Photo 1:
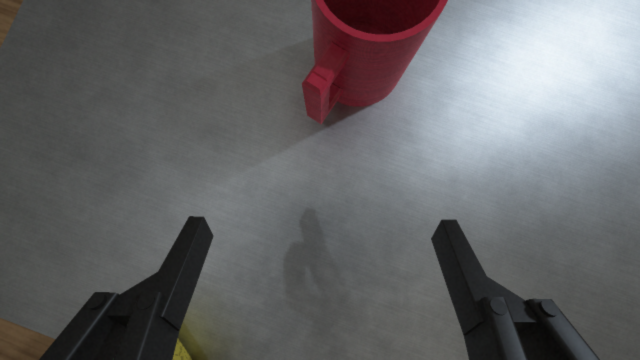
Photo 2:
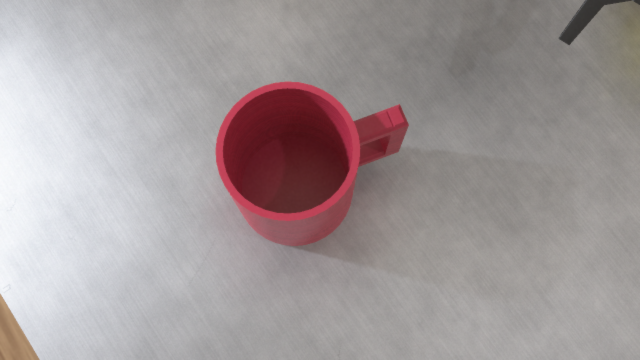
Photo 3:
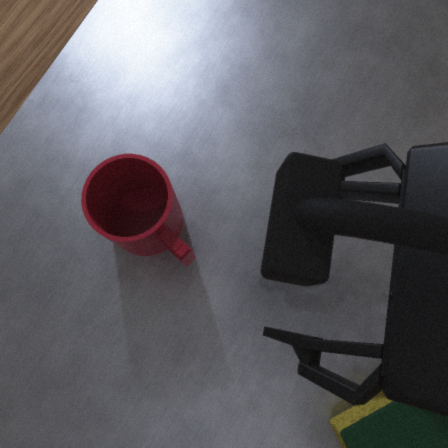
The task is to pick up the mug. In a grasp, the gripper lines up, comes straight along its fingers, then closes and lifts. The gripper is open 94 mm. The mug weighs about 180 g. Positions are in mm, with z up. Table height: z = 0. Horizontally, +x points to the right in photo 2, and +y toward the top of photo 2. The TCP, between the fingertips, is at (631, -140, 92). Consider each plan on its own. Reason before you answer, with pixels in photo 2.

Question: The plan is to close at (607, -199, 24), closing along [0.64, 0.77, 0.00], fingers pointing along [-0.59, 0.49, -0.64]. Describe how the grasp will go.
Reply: Open fingertips: (363, 200) and (464, 79)
Their height above the table: 24 mm
Way in: clear.
The fingers overlap it by 1 mm from their tips.
They only catch its edge, so the first finger pushes it aside.
Answer: A finger catches its edge, and pushes it aside.

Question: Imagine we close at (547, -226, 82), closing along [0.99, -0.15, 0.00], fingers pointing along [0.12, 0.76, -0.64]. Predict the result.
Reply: Open fingertips: (212, 144) and (405, 173)
Their height above the table: 82 mm
Way in: clear.
The fingers overlap it by 11 mm from their tips.
Width at the pads: 67 mm
Once gripped, the pads press on it head-on.
Weight: about 180 g
Center of mass: (303, 169)
The pads can hold that.
Answer: It's held firmly, and lifts cleanly.

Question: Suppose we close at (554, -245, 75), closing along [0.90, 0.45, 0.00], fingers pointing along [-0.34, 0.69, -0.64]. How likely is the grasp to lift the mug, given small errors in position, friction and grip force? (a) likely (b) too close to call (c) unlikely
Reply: Open fingertips: (232, 242) and (407, 157)
Their height above the table: 75 mm
Way in: clear.
The fingers overlap it by 11 mm from their tips.
They meet a corner or a slope.
That's too steep for friction to hold.
Answer: c

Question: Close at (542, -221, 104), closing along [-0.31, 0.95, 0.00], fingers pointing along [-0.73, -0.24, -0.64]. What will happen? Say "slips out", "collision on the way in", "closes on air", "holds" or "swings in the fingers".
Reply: Open fingertips: (265, 41) and (329, 231)
Their height above the table: 104 mm
Way in: clear.
Between the pads: nothing. They close 19 mm to the side of it.
Answer: closes on air
